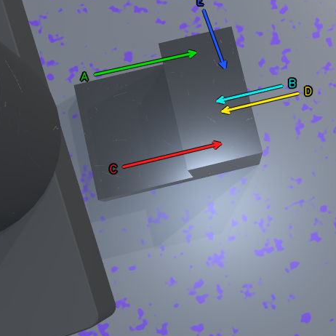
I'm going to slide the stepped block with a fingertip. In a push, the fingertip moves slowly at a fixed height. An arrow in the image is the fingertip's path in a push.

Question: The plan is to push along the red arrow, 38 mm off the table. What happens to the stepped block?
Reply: It slides, and turns counterclockwise by about 25° (seen from above).
